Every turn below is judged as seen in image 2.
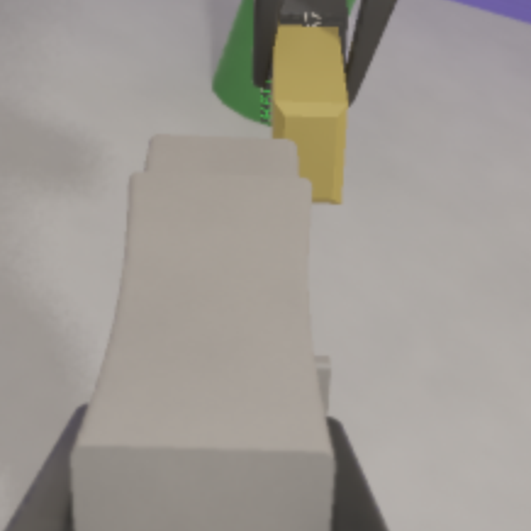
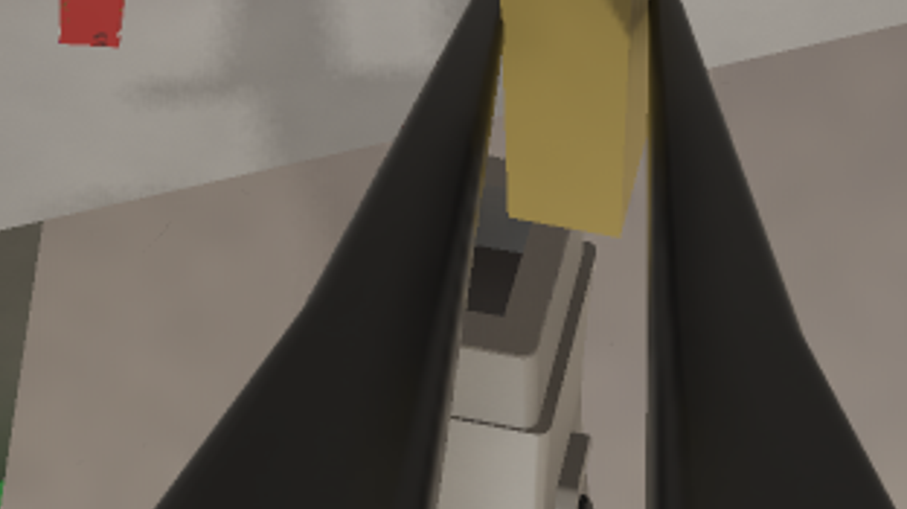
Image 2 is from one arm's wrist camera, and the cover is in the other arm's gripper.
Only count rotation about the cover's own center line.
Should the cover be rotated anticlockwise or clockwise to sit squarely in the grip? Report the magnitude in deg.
2 degrees anticlockwise

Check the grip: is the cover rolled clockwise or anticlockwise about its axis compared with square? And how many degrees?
2 degrees clockwise
